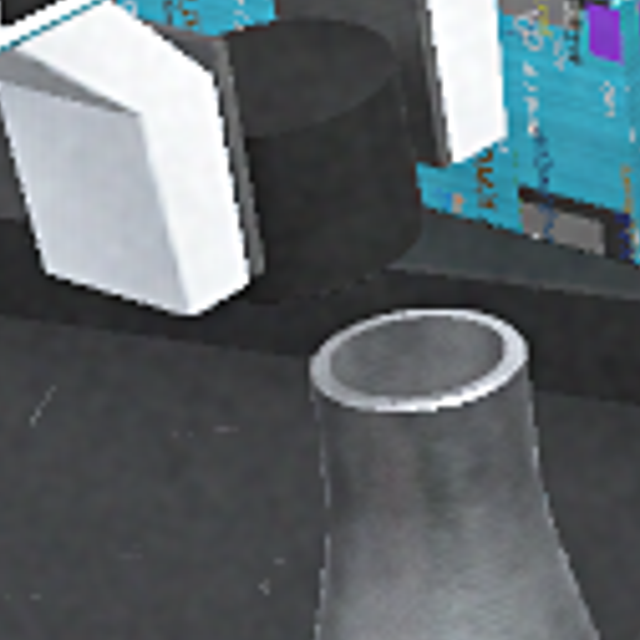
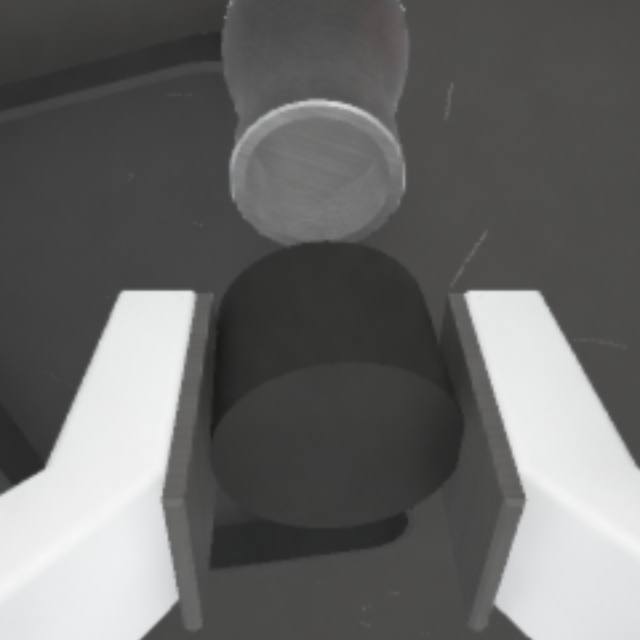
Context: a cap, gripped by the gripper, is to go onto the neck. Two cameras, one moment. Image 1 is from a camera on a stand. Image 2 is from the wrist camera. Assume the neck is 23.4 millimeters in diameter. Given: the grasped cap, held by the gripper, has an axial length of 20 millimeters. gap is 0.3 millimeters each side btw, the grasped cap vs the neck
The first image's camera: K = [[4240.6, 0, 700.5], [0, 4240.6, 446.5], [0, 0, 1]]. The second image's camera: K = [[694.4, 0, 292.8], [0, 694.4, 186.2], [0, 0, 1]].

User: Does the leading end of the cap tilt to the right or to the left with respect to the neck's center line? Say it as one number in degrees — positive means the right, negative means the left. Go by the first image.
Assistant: 3.5

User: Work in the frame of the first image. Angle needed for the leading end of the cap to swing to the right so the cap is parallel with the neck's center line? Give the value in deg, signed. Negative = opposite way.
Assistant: -3.5

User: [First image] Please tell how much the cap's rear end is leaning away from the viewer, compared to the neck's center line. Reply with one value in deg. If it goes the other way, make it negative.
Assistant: -3.0

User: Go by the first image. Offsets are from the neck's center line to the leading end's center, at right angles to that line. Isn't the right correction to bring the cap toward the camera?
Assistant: Yes

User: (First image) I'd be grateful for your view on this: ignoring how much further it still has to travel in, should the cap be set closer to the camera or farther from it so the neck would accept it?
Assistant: closer

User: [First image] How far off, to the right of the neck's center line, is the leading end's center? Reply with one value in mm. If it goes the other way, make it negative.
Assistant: -10.8

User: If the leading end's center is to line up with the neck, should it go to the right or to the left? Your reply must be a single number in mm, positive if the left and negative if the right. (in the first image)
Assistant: -10.8
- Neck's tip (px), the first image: (417, 355)
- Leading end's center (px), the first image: (301, 238)
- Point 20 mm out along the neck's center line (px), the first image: (397, 187)
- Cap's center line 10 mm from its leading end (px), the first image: (284, 157)
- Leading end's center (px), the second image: (321, 323)
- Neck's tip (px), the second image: (317, 182)
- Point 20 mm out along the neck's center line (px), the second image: (318, 280)
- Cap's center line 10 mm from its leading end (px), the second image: (329, 382)
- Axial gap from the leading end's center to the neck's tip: 10.7 mm
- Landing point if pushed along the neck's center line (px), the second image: (320, 271)
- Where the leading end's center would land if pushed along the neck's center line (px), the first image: (313, 326)

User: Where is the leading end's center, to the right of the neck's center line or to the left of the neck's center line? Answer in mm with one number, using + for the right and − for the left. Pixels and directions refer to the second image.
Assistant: 0.2
